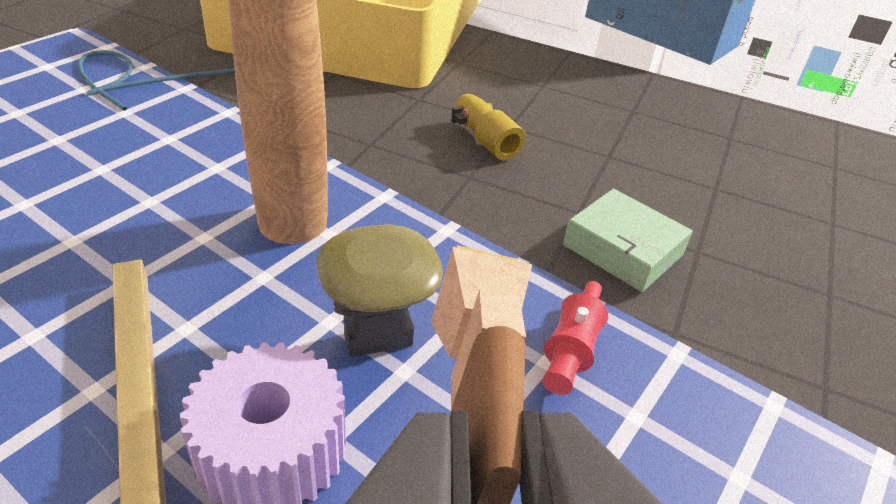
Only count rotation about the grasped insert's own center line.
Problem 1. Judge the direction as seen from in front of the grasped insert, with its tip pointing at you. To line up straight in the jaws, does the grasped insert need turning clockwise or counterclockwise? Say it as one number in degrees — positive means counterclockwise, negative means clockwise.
-14
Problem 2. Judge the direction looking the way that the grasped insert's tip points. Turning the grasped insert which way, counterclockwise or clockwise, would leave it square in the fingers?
counterclockwise
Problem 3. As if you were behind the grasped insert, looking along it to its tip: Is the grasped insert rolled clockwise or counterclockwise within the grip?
clockwise
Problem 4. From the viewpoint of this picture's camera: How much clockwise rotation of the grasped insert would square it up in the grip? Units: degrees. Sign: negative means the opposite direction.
-14
